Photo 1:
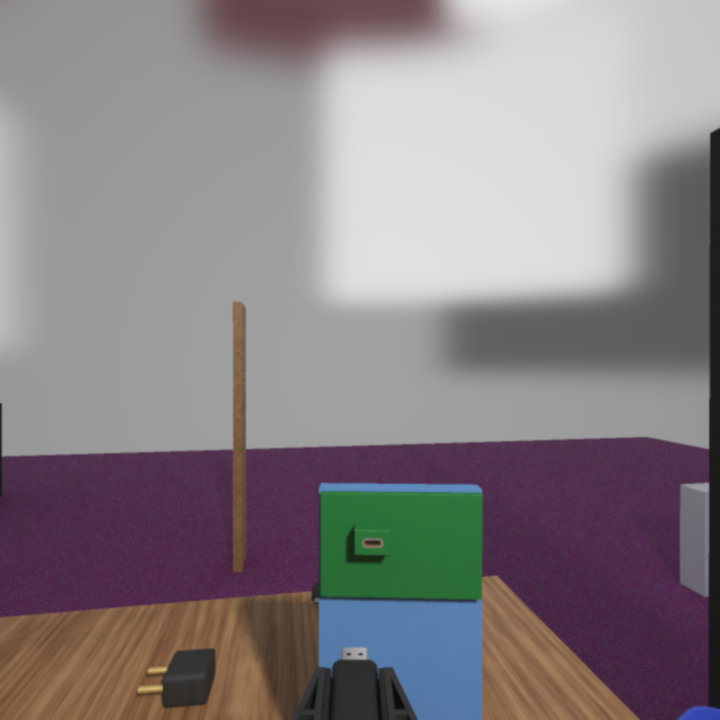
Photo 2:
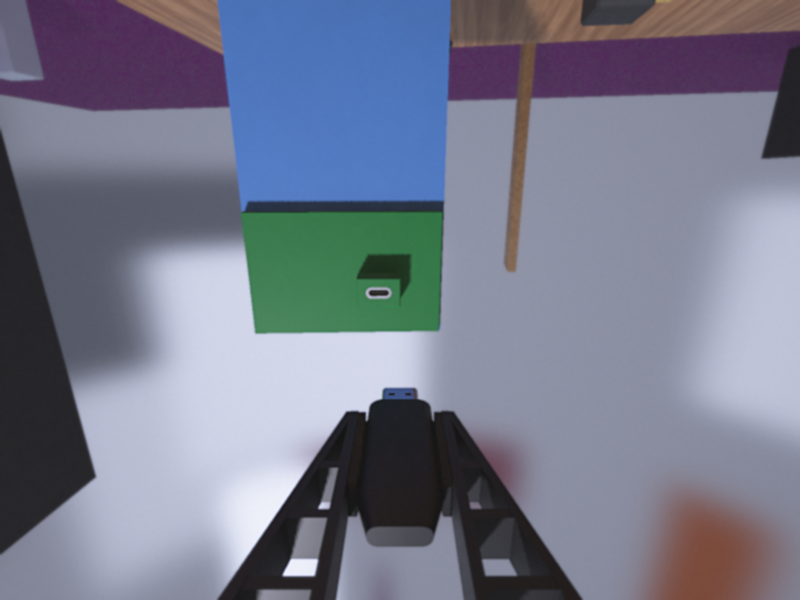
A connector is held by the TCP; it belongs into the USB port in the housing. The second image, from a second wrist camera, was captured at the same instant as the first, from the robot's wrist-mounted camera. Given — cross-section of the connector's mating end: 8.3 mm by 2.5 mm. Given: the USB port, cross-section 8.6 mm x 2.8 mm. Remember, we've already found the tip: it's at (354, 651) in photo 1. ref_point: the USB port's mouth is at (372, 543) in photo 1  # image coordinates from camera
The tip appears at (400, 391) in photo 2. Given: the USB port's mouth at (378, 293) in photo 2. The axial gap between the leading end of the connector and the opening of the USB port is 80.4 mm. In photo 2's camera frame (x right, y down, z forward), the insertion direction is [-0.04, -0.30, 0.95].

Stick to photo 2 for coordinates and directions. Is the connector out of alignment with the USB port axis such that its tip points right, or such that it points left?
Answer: right

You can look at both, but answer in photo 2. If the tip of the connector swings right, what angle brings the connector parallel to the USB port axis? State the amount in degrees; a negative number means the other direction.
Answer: -2

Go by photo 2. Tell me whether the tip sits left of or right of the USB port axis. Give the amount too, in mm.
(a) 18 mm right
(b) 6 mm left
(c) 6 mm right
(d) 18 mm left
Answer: c

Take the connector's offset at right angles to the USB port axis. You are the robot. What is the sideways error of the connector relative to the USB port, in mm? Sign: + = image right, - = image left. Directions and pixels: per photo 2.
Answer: +6 mm
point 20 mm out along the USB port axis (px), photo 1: (372, 561)
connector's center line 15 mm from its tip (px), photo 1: (354, 688)
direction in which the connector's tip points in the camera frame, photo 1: [0.00, 0.00, 1.00]
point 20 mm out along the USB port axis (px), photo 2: (377, 307)
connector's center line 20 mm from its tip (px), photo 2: (400, 448)
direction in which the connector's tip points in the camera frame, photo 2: [0.00, -0.30, 0.95]
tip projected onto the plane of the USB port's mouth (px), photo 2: (392, 293)
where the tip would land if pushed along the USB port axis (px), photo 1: (360, 542)
